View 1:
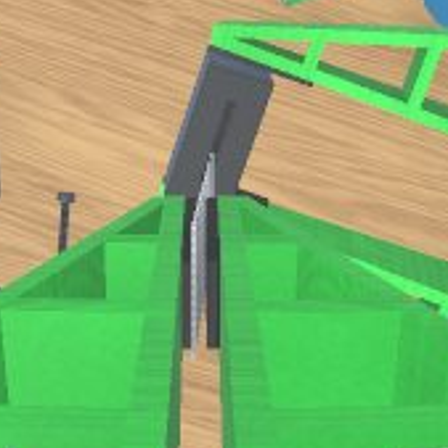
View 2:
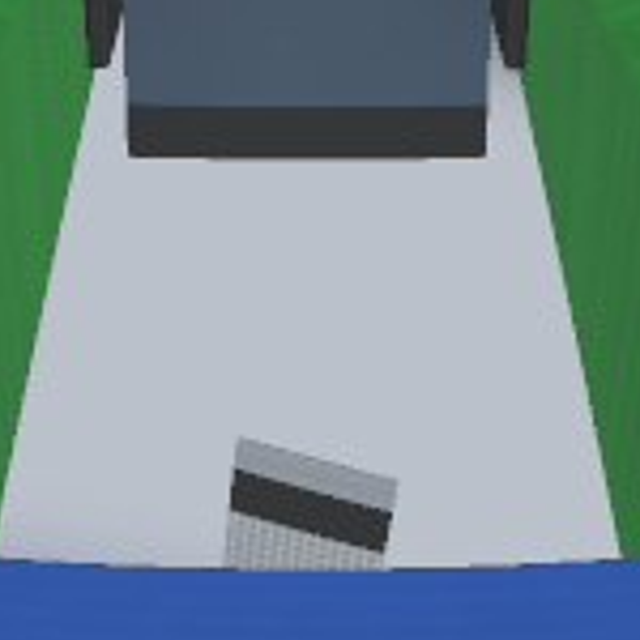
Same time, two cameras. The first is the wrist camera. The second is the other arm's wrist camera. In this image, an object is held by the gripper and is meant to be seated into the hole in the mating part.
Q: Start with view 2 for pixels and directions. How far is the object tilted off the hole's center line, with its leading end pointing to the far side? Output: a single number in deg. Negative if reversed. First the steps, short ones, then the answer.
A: Leading end at [316, 459]
10 mm back along its center line: [306, 531]
If it were straight, that would be at [316, 536]
The difference has a component of 4.7 px to the far side
At about 5.54 px/mm, that's 4.7 / 5.54 = 0.8 mm
Its tail end leans asin(0.8 / 10) = 5° that way, so its leading end points to the near side
Final answer: -5
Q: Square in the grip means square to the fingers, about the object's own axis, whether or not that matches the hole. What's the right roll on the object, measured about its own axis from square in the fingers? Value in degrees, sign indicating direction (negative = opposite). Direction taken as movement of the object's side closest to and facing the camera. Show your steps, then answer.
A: Across its leading end, its midline runs from [239, 437] to [395, 480]
Square in the fingers, that would run from [239, 437] to [395, 481]
So it's rolled about 0°
Final answer: 0
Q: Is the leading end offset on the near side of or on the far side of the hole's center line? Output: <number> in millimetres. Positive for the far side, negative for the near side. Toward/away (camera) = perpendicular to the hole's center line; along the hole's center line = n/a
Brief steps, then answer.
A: View 2: leading end at [316, 459], hole at [306, 131]
View 1: leading end at [211, 201], hole at [218, 142]
Let g be the gap along the axis, d the offset away from view 2's camera, and s the offset to the right in view 2
s ≈ 1.0 mm
In view 2 it looks 34.0 mm out along the axis: 0.93 g - 0.36 d = 34.0
In view 1 it looks -1.8 mm across the axis (right is positive): -0.93 d - 0.37 s = -1.8
Solving: g = 37.2 mm, d = 1.5 mm
Final answer: +1.5
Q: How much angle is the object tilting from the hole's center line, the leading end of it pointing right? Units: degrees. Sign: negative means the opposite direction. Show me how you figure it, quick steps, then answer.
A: Leading end at [316, 459]
10 mm back along its center line: [306, 531]
If it were straight, that would be at [316, 536]
The difference has a component of 9.8 px left
At about 9.68 px/mm, that's 9.8 / 9.68 = 1.0 mm
Its tail end leans asin(1.0 / 10) = 6° that way, so its leading end points right
Final answer: +6
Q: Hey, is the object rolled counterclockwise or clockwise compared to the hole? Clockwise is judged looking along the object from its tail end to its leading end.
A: counterclockwise
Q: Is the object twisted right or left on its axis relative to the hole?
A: left
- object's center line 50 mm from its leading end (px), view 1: [195, 285]
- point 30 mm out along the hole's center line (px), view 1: [221, 185]
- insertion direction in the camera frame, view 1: [-0.01, -0.26, 0.96]
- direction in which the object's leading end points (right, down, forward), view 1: [0.04, -0.14, 0.99]
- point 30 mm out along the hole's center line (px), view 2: [306, 410]
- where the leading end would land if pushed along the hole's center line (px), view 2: [318, 125]
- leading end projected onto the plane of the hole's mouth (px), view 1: [209, 144]
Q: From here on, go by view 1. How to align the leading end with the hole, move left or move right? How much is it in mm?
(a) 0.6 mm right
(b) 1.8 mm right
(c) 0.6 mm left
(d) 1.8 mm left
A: b
